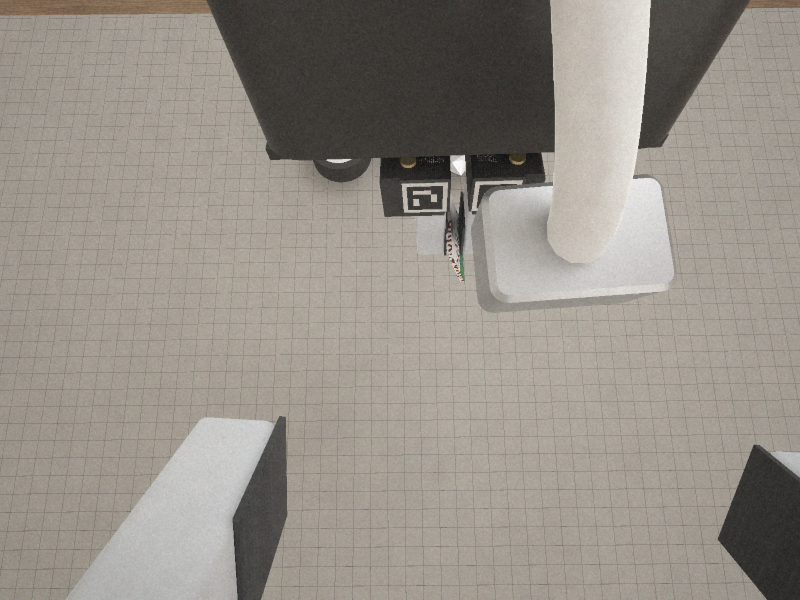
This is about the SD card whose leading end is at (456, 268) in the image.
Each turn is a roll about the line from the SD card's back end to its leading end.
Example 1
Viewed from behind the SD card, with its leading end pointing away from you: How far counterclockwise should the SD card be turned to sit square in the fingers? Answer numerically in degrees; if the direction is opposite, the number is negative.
+16

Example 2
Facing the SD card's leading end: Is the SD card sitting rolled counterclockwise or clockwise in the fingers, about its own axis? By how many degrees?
Counterclockwise, 16°
